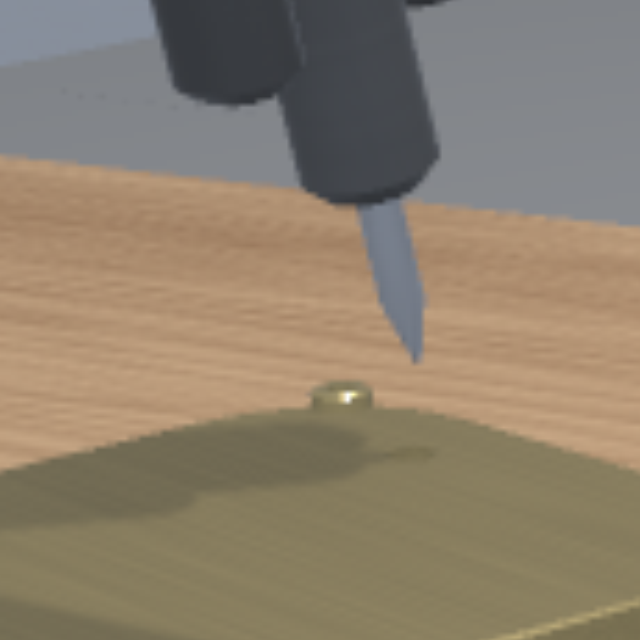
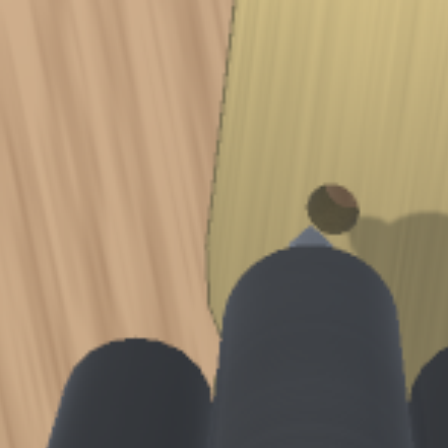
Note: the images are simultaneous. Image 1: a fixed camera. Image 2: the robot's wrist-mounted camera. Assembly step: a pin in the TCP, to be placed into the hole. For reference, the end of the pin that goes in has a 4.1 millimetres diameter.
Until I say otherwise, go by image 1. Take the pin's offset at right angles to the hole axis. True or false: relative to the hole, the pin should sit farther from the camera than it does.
True

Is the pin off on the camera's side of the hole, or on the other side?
the camera's side

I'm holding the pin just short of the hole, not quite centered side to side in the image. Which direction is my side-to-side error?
Rightward.

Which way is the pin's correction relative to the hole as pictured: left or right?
Left

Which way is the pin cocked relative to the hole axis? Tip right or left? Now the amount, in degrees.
Right, 10°

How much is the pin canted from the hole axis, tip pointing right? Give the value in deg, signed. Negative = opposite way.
10

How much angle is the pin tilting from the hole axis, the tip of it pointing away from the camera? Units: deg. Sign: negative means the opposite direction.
8
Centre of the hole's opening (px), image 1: [412, 454]
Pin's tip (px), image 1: [417, 362]
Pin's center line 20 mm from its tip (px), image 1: [368, 160]
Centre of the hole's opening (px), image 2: [332, 209]
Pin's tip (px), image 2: [310, 229]
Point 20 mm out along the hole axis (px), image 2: [278, 292]
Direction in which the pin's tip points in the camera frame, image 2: [0.00, -0.24, 0.97]
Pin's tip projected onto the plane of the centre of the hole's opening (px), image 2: [333, 195]
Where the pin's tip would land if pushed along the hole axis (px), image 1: [422, 456]

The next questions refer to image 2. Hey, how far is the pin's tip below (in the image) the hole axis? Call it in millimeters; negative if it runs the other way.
-1.3

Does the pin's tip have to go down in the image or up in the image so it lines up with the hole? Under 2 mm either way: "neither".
neither
